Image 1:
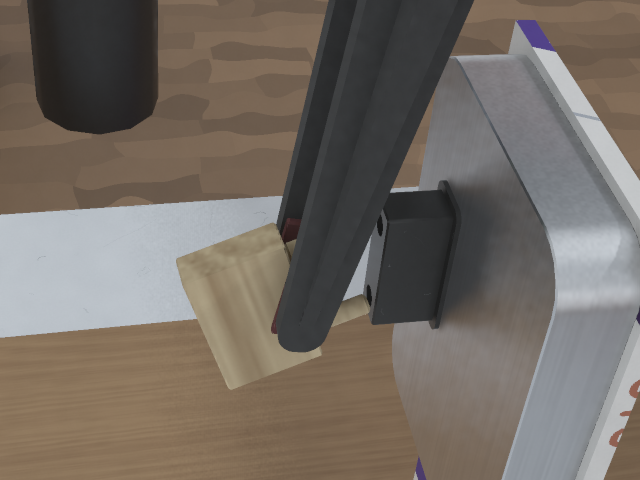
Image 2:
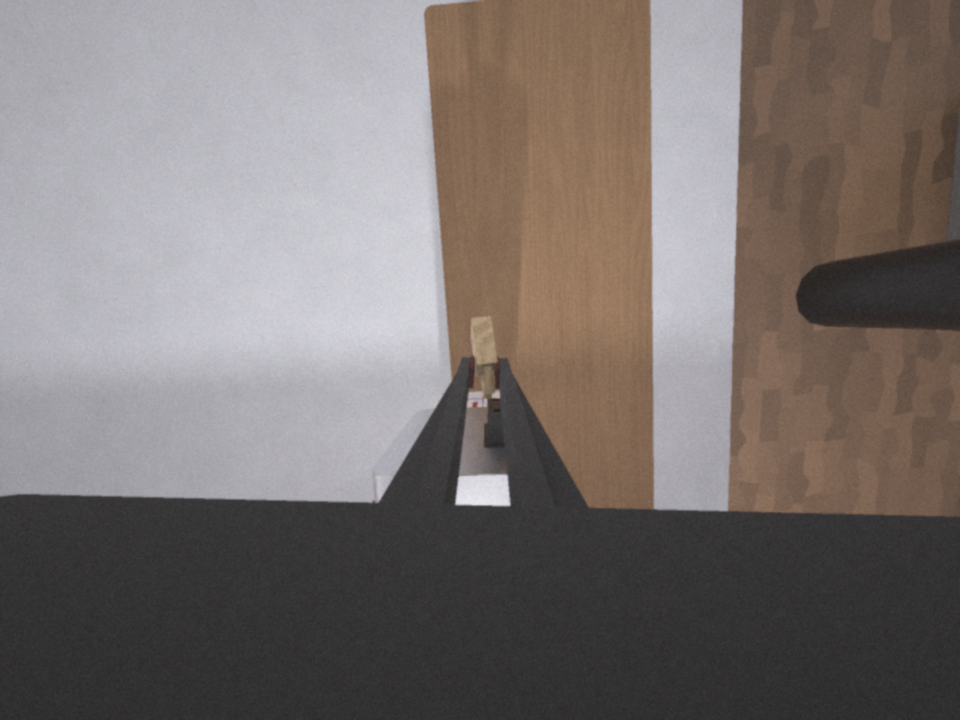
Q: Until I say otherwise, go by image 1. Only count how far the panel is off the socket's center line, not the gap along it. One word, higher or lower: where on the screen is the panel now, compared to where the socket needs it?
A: lower

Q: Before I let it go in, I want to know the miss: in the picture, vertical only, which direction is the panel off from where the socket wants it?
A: Down

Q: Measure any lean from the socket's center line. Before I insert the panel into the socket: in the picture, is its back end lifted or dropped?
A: Dropped

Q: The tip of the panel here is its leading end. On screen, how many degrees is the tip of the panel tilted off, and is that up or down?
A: 16.7°, up

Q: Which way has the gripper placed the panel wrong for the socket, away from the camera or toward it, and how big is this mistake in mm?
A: Toward the camera, 4 mm.

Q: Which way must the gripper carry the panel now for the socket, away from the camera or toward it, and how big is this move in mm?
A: Away from the camera, 4 mm.

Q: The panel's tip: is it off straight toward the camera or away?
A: Toward, by 8.2°.

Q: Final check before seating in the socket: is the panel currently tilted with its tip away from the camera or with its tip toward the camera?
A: It is tilted with its tip 8.2° toward the camera.
